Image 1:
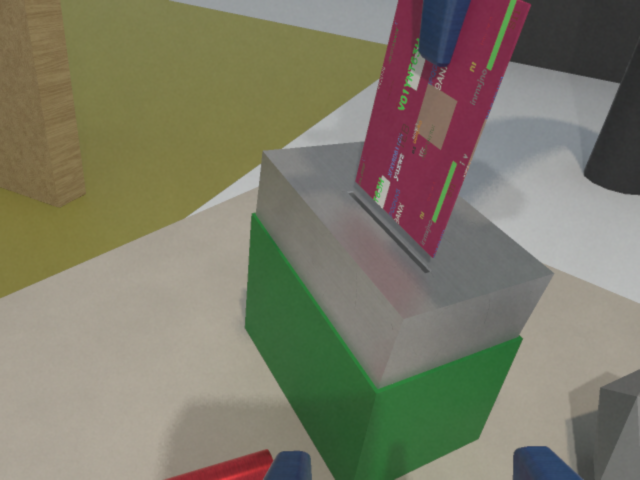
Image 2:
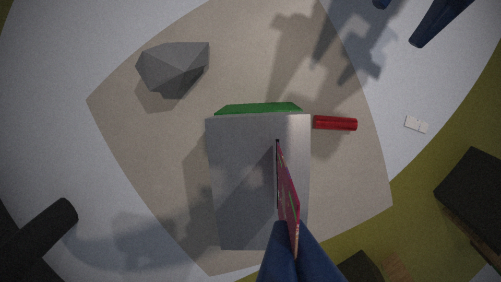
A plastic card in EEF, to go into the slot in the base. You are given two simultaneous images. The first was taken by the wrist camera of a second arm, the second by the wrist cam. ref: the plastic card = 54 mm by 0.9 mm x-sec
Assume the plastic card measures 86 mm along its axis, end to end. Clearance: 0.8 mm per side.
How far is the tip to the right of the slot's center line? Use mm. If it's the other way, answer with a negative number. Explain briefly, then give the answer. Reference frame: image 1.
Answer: Tip at (391, 216), slot at (385, 228)
Gap along the axis ≈ 6.0 mm
Pushed straight in, it lands at (387, 228)
Its miss has a component of 1.7 px to the right
Scale that way ≈ 2.51 px/mm
Offset = 1.7 / 2.51 = 0.7 mm
Answer: +0.7

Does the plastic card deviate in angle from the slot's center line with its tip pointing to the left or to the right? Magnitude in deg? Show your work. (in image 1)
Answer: Tip at (391, 216)
50 mm back along its center line: (427, 94)
If it were straight, that would be at (427, 94)
The difference has a component of 0.1 px to the right
At about 2.99 px/mm, that's 0.1 / 2.99 = 0.0 mm
Its rear end leans asin(0.0 / 50) = 0° that way
Answer: 0°

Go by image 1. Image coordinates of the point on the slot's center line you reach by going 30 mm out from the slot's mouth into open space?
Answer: (405, 162)

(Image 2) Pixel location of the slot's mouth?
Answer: (278, 176)

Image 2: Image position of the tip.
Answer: (278, 179)

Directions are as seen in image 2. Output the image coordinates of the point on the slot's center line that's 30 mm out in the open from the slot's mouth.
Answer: (281, 194)

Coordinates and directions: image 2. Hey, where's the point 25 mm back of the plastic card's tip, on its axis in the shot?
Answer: (281, 194)

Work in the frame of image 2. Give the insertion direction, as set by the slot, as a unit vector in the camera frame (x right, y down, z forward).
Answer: [0.04, -0.19, 0.98]

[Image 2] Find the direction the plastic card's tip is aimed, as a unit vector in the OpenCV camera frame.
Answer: [0.04, -0.19, 0.98]

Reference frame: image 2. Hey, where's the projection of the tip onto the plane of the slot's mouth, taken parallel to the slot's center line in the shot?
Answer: (277, 176)
